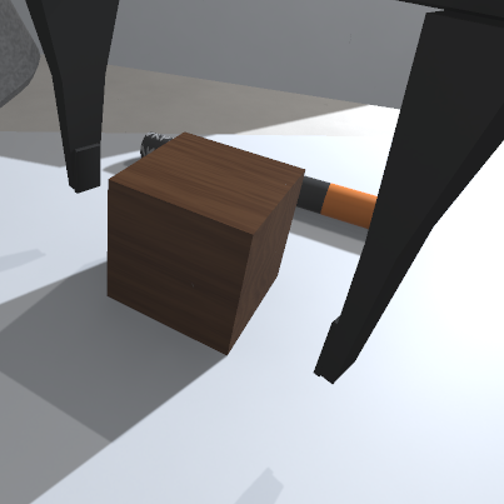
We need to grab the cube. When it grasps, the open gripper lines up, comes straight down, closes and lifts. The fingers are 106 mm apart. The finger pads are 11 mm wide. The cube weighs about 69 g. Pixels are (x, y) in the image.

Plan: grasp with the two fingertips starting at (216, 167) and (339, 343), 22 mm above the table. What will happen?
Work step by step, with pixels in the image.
Way in: clear.
The fingers overlap it by 26 mm from their tips.
They meet a corner or a slope.
That's too steep for friction to hold.
Answer: It slips out as the fingers close.
